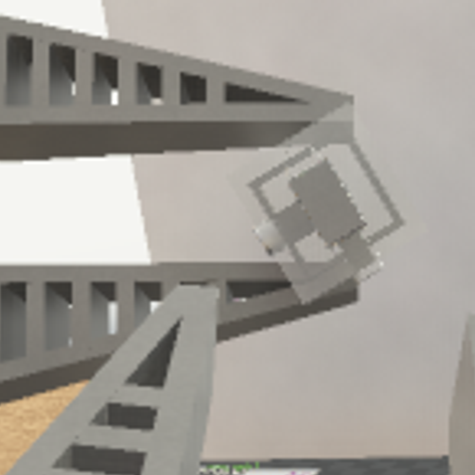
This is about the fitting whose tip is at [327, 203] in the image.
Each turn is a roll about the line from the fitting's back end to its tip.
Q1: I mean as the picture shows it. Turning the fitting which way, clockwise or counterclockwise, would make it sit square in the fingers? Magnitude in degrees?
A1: clockwise, 30 deg
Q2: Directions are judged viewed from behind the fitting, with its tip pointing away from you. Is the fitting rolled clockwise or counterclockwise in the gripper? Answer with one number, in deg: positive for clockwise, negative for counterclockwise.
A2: 30
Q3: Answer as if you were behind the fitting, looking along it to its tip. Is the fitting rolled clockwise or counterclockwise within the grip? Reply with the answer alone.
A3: clockwise
